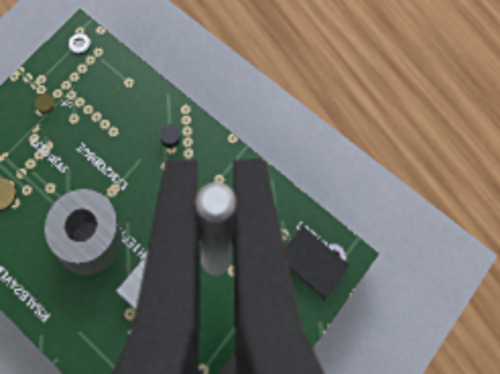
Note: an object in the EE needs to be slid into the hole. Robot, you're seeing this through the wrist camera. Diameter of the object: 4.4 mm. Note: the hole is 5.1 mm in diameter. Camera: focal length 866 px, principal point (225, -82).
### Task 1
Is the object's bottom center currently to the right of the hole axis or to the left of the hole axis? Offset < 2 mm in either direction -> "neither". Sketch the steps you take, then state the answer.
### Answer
Bottom at (216, 260), hole at (80, 225)
Gap along the axis ≈ 4.5 mm
Pushed straight in, it lands at (216, 266)
Its miss has a component of 137.4 px to the right
Scale that way ≈ 6.5 px/mm
Offset = 137.4 / 6.5 = 21.1 mm
=> Right

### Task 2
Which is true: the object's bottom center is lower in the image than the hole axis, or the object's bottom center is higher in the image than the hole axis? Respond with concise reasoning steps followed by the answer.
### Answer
Bottom at (216, 260), hole at (80, 225)
Gap along the axis ≈ 4.5 mm
Pushed straight in, it lands at (216, 266)
Its miss has a component of 40.9 px toward the bottom of the picture
Scale that way ≈ 6.81 px/mm
Offset = 40.9 / 6.81 = 6.0 mm
=> Lower

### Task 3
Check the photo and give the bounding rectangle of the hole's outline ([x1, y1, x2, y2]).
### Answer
[64, 208, 97, 242]

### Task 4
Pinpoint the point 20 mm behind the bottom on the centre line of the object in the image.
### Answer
(216, 229)

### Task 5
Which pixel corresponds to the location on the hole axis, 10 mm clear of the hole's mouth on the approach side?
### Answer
(71, 209)

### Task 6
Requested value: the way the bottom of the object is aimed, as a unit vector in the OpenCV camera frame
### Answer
[-0.01, 0.53, 0.85]
